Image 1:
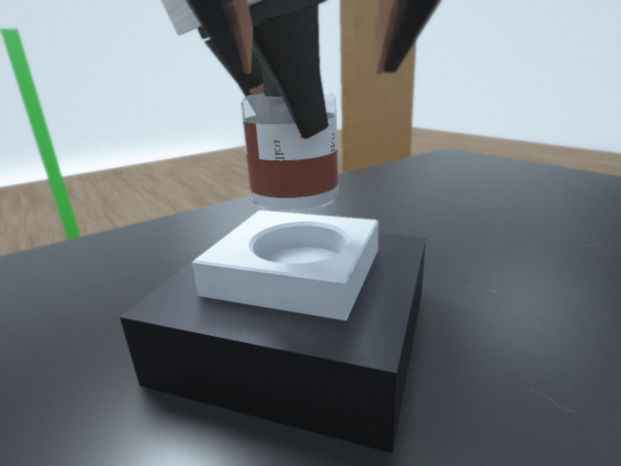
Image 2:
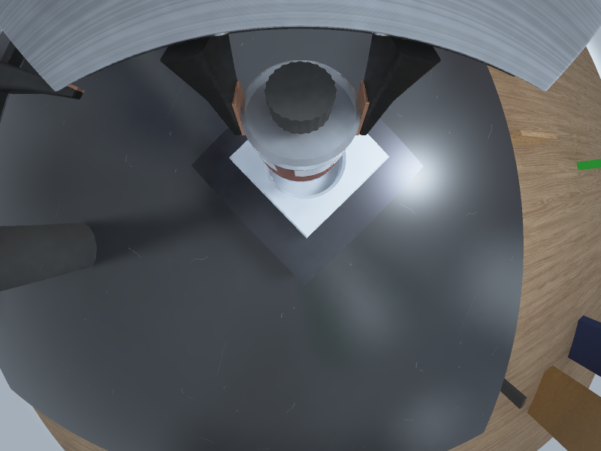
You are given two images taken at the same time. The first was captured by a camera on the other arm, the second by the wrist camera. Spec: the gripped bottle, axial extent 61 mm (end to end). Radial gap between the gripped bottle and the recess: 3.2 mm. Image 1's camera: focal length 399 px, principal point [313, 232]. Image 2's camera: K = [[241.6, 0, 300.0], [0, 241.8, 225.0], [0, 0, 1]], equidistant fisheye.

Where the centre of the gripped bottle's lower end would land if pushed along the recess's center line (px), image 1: [298, 242]
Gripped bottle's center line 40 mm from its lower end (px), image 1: [289, 115]
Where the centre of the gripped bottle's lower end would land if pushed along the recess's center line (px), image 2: [300, 154]
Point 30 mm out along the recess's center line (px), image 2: [305, 144]
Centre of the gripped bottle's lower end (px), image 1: [295, 198]
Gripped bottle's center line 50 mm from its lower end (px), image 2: [300, 104]
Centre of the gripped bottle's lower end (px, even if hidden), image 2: [300, 143]
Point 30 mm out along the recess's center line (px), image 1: [295, 185]
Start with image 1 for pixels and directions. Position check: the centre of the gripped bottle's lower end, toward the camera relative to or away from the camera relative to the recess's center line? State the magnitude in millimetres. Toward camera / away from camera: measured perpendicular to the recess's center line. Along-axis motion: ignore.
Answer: Toward, 3.1 mm
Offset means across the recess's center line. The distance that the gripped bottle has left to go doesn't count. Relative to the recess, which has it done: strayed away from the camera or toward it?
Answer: toward
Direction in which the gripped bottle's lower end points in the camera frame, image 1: [0.05, 0.92, 0.40]
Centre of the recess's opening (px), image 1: [299, 240]
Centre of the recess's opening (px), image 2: [304, 157]
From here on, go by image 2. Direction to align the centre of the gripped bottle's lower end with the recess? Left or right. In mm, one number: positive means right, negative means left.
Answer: 2.6
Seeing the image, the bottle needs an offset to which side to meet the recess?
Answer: The right
